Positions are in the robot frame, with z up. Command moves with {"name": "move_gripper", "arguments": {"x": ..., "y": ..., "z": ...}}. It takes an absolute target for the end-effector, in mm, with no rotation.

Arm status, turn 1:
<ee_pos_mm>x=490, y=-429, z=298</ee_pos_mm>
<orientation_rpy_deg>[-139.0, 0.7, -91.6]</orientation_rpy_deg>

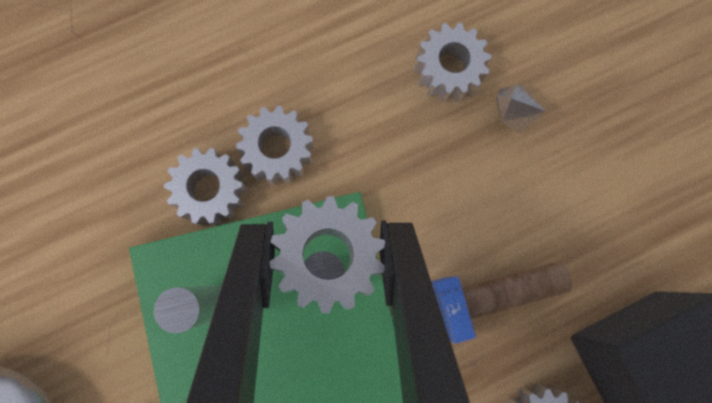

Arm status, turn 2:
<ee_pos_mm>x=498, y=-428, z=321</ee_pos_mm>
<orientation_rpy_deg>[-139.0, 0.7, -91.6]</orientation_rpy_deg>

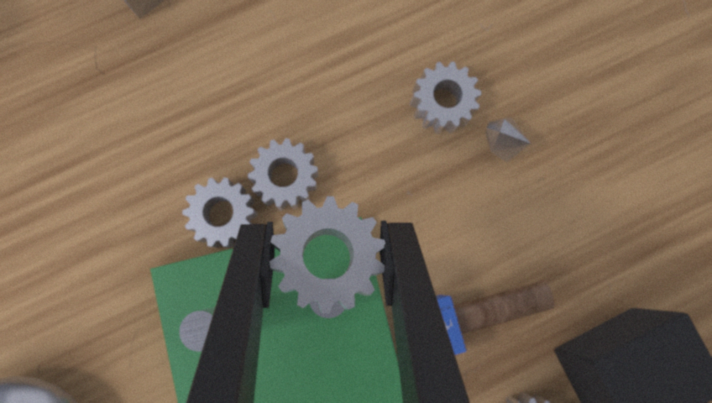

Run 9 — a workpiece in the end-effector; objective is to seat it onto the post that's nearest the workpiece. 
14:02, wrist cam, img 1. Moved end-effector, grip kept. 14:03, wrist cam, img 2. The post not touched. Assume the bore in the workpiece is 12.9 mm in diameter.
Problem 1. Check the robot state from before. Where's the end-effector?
x=498, y=-428, z=321
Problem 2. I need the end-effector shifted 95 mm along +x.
{"name": "move_gripper", "arguments": {"x": 593, "y": -428, "z": 321}}
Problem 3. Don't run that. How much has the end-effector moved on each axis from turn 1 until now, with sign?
x=8, y=1, z=23
